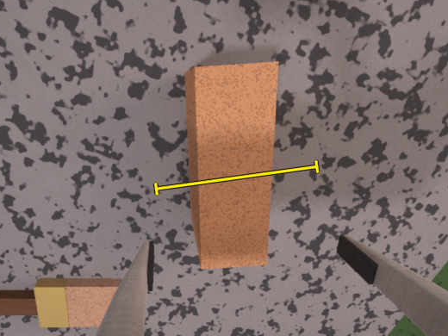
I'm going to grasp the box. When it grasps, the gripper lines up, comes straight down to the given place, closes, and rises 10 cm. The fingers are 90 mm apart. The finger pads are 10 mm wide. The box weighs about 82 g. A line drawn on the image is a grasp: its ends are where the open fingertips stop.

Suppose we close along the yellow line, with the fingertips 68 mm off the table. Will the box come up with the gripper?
Yes.
